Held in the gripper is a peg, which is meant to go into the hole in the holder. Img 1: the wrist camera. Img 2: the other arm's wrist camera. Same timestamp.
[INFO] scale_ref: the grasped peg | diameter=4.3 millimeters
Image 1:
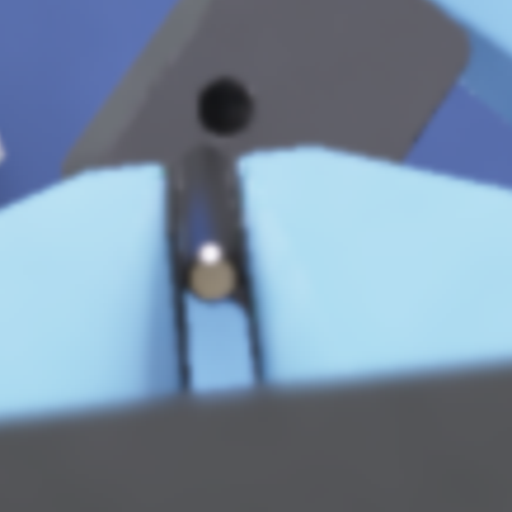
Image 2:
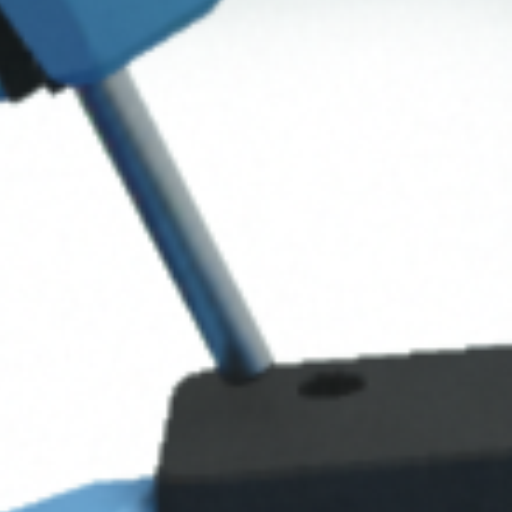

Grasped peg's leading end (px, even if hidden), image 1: [203, 167]
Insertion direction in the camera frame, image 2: [0.06, 0.95, 0.30]
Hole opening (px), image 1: [225, 108]
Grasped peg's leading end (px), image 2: [252, 375]
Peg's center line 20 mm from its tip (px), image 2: [126, 129]
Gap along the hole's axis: 1.6 mm
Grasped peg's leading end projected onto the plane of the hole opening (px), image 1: [199, 168]
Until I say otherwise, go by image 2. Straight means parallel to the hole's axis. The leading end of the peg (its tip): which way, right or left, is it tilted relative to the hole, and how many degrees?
Right, 20°
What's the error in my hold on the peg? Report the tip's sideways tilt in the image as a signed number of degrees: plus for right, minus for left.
20°
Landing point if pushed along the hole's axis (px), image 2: [254, 396]
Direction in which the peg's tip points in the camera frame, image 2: [0.40, 0.86, 0.31]
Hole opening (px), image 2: [330, 384]
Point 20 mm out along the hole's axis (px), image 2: [306, 116]
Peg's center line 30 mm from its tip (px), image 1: [212, 276]
